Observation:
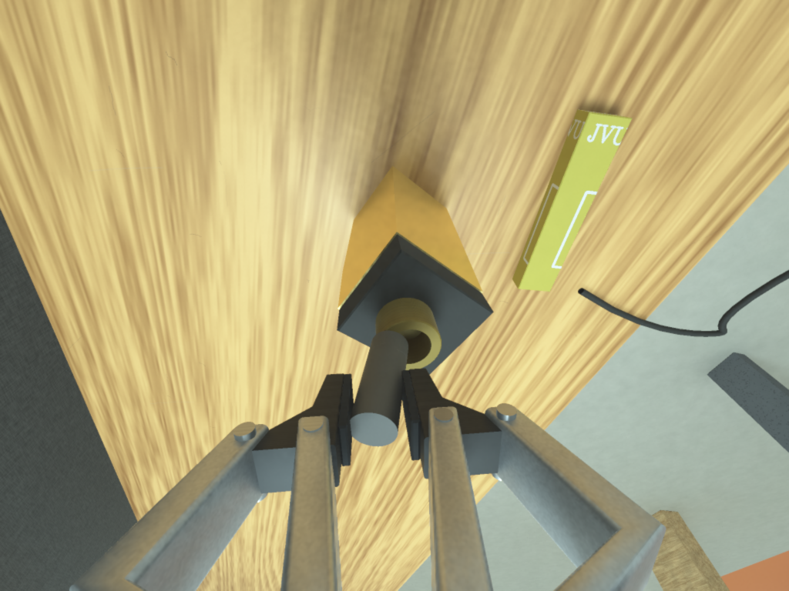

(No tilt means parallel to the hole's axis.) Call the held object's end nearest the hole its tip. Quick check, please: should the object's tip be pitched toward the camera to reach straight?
Yes
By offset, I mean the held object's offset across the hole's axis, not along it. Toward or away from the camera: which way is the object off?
Toward the camera
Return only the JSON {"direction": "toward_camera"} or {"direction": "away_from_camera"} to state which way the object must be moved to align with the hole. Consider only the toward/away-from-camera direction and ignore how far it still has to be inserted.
{"direction": "away_from_camera"}
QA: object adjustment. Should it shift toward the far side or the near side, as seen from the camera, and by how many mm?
Far side, 3.4 mm
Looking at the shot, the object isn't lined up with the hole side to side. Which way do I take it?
Right
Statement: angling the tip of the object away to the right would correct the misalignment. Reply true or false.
false
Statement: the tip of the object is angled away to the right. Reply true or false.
true
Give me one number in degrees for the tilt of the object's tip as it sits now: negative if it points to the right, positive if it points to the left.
-11°
